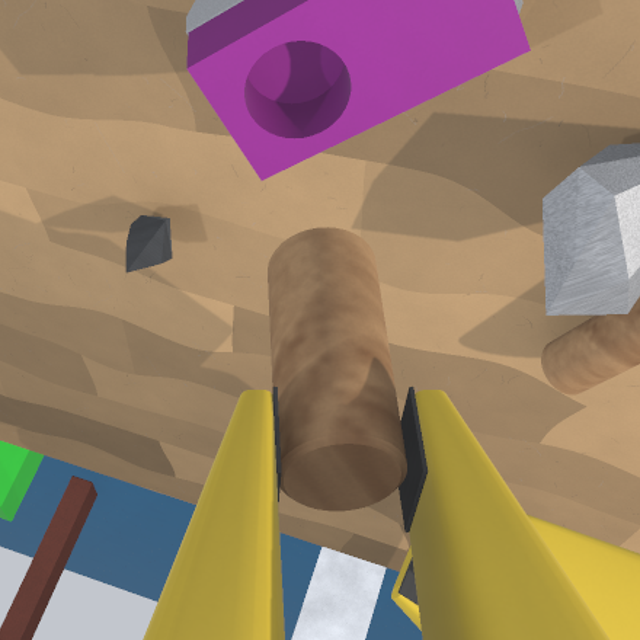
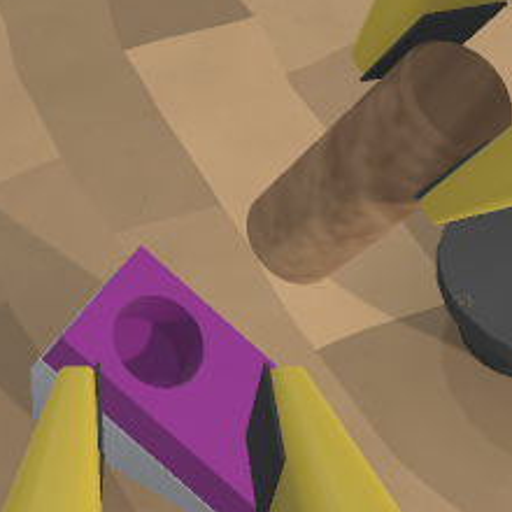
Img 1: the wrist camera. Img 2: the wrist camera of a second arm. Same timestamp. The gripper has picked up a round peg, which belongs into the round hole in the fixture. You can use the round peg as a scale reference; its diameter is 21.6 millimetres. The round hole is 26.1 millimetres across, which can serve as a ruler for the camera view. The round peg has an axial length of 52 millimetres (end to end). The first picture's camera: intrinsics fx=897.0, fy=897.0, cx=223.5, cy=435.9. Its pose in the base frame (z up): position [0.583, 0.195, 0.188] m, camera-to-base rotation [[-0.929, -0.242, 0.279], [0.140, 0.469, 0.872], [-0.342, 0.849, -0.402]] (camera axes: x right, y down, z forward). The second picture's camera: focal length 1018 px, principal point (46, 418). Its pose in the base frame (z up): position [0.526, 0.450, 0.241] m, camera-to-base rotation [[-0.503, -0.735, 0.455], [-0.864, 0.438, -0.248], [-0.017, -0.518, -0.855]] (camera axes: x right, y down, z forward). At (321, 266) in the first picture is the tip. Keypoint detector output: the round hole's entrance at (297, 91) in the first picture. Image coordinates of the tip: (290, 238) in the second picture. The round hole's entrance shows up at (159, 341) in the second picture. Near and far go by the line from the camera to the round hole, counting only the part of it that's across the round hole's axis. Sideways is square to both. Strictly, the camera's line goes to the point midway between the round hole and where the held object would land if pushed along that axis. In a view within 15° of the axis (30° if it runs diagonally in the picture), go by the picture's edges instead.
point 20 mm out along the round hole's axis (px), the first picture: (301, 140)
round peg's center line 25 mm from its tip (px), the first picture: (330, 358)
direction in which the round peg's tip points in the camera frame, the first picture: [0.00, -0.79, 0.61]
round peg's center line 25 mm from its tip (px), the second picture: (362, 178)
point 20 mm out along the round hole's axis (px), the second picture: (192, 312)
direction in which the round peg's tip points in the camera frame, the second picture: [-0.31, 0.28, 0.91]
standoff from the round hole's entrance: 6.38 cm
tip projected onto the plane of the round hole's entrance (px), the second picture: (163, 345)
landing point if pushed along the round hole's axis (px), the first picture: (303, 89)
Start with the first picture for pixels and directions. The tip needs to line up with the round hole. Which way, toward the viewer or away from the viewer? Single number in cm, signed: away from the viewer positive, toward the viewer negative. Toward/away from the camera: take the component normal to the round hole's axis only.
0.03
